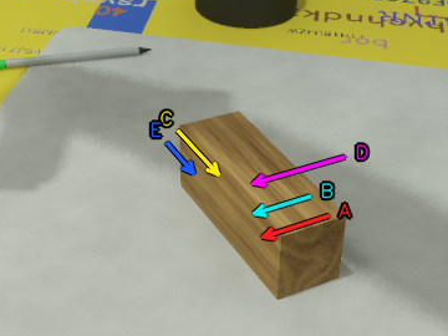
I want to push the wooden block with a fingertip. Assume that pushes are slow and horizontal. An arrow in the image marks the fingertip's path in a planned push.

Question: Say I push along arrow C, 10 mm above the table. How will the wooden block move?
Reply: It slides along with almost no turn.
